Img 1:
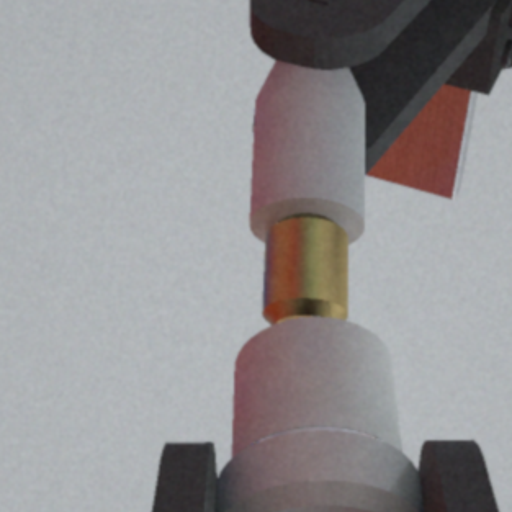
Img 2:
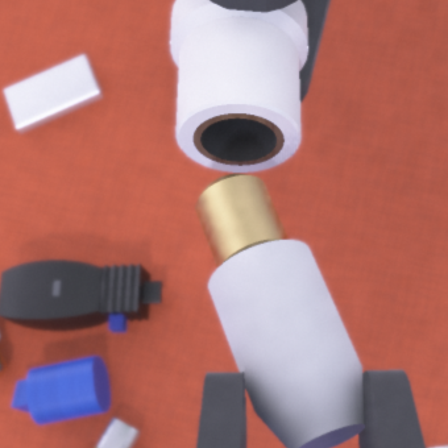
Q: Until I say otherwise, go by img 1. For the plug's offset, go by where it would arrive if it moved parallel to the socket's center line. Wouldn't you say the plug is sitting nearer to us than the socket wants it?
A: No

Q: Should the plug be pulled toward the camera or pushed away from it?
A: pulled

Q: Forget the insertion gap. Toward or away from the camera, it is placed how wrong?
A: Too far away from the camera

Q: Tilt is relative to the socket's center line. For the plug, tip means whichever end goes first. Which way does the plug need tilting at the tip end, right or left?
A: Right

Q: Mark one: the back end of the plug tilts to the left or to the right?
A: right

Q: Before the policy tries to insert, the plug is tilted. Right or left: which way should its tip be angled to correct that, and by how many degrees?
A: Right, 2.9 degrees

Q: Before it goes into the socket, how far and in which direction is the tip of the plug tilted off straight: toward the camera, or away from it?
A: 19.7° away from the camera

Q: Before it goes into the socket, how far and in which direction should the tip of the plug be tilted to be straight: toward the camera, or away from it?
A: 19.7° toward the camera

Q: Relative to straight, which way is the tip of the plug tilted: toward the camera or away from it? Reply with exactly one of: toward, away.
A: away

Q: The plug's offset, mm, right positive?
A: -0.9 mm
